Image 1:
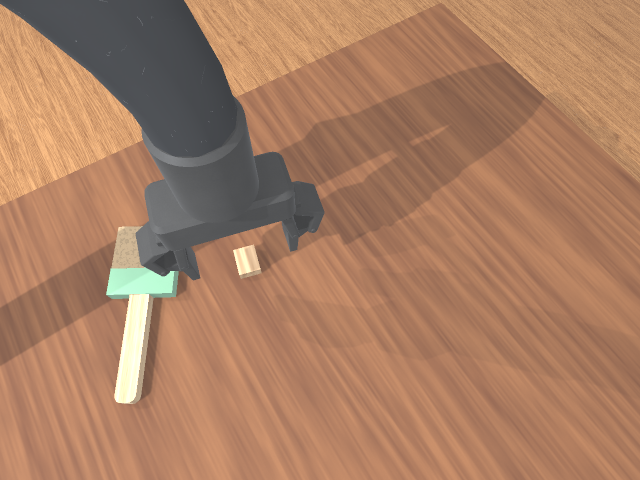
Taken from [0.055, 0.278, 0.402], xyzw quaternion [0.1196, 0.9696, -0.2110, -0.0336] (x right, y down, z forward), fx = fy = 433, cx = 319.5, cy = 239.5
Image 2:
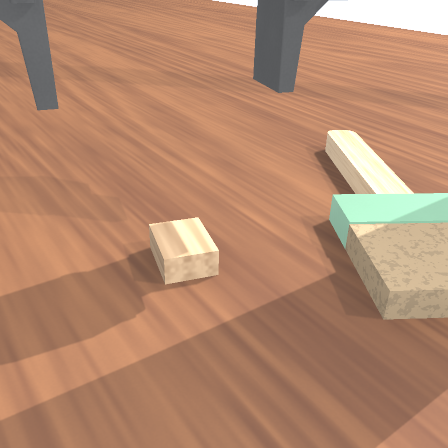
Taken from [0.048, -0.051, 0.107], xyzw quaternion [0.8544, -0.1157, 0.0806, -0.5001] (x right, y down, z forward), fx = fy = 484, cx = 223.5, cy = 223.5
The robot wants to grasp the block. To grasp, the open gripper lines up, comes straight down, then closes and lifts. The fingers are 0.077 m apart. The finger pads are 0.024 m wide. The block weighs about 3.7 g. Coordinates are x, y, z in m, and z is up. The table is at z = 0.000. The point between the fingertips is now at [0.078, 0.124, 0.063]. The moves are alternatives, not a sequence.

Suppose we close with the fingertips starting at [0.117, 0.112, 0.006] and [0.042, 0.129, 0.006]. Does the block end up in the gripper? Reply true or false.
true

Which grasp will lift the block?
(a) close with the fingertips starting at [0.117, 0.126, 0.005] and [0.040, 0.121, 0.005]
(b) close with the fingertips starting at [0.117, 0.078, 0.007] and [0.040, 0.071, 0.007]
(a)

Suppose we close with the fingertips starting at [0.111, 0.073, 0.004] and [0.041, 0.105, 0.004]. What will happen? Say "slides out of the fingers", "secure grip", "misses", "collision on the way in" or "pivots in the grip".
slides out of the fingers

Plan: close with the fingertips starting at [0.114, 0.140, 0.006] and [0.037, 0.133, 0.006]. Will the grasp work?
No.

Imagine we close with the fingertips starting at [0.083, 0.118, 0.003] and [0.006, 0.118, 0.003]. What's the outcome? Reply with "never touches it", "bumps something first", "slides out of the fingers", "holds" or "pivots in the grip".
bumps something first

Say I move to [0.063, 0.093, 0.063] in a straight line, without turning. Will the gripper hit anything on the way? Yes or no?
No

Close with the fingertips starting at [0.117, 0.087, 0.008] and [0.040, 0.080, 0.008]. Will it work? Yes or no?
No

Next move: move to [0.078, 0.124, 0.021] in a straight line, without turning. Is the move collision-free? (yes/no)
yes

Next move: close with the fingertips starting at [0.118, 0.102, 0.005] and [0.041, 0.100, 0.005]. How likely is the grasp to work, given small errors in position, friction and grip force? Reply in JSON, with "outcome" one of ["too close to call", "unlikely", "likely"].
{"outcome": "likely"}

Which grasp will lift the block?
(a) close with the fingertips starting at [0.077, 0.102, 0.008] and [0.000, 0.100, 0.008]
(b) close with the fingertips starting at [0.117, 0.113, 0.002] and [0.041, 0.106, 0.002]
(b)
